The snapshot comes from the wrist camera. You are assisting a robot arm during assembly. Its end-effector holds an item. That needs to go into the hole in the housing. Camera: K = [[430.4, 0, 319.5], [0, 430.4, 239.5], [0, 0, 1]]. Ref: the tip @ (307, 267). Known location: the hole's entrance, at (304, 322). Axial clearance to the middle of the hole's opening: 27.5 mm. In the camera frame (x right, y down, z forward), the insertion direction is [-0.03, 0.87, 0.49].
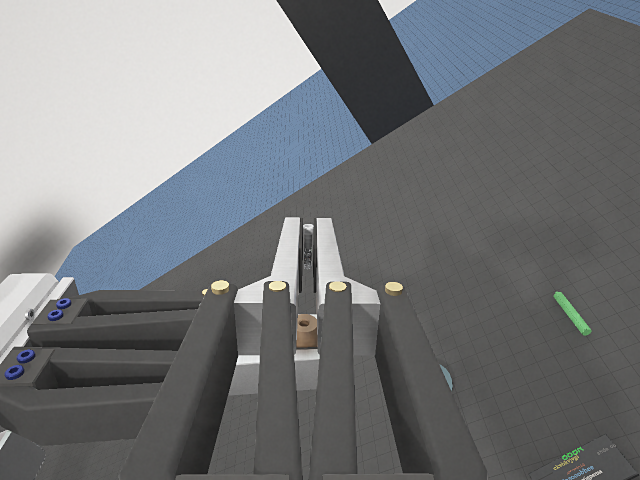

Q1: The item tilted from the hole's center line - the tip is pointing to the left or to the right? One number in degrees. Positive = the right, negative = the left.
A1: 0.4

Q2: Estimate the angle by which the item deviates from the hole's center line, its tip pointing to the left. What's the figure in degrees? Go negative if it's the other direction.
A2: -0.4
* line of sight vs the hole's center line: 49.6°
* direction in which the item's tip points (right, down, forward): [-0.02, 0.90, 0.44]
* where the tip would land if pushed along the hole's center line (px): (306, 322)
